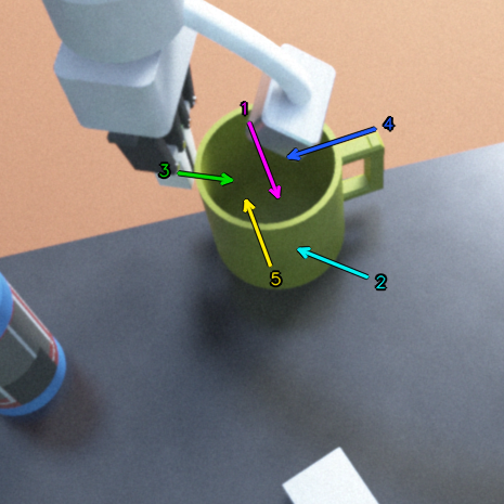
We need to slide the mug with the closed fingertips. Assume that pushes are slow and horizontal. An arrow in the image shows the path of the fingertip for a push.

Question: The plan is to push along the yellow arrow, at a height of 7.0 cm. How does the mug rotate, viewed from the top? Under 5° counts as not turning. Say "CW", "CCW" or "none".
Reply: CW
